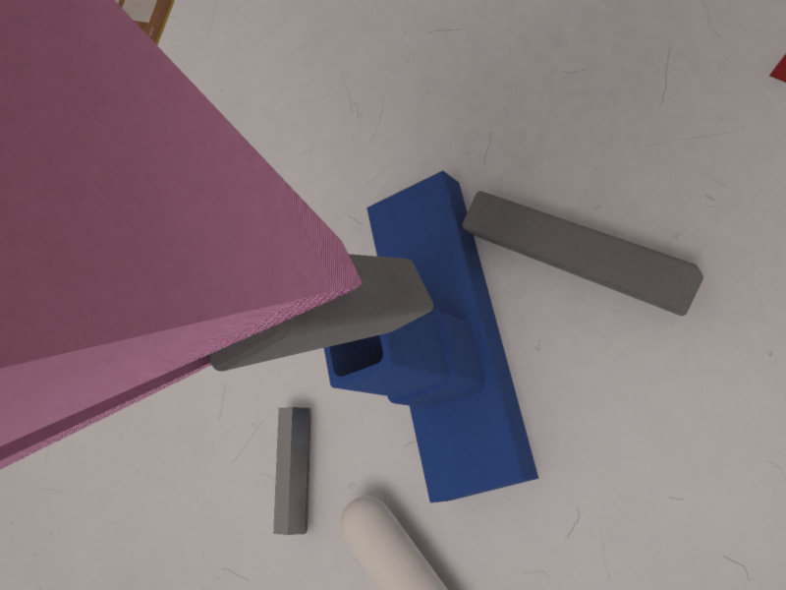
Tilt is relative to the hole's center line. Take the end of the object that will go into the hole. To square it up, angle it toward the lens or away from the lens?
Toward the lens

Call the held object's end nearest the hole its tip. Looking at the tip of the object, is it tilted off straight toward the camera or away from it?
Away

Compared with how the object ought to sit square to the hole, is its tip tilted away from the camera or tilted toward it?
Away from the camera

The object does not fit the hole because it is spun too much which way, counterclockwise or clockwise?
counterclockwise

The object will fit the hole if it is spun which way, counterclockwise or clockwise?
clockwise

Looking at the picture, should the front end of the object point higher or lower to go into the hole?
lower

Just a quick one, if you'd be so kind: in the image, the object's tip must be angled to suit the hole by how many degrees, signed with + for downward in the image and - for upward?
+9°

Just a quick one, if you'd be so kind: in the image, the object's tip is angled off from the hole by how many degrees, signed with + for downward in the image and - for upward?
-9°

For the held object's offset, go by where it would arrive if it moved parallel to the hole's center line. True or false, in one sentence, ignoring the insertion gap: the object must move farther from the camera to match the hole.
True, it must move farther from the camera.

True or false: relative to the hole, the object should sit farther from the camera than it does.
True

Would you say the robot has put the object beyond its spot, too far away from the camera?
No

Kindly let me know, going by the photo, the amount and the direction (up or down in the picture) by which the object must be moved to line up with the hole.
Down, 14.9 mm
